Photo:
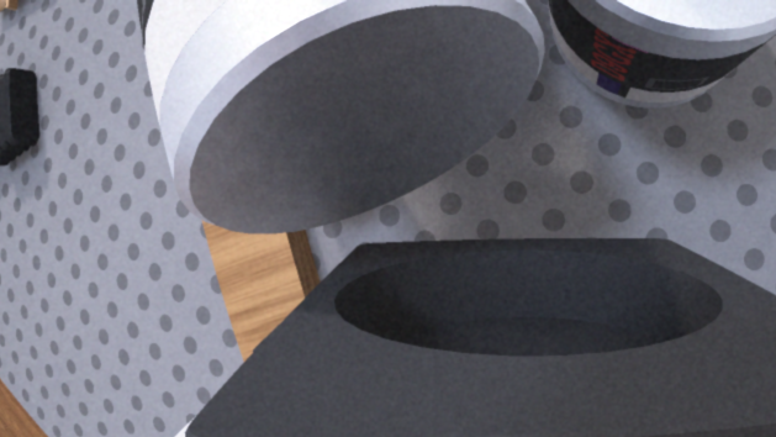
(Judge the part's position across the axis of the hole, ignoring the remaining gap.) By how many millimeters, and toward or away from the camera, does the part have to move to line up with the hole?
1.8 mm away from the camera.

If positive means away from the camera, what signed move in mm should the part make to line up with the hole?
+1.8 mm

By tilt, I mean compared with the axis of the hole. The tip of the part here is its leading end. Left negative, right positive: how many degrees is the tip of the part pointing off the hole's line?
23°

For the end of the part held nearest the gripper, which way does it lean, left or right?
left

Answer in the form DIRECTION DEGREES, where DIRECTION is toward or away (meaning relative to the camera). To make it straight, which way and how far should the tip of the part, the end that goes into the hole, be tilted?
away 25

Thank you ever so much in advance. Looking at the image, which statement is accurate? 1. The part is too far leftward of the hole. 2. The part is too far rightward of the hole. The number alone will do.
1

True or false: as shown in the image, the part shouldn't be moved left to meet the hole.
True

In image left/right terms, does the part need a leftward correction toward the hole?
No
